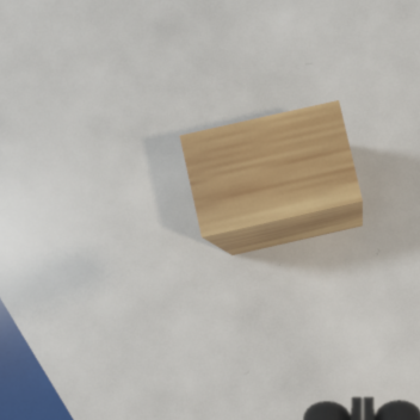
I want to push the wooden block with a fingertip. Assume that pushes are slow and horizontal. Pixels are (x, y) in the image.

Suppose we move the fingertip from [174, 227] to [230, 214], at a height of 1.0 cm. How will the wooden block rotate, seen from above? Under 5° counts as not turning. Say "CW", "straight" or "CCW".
straight
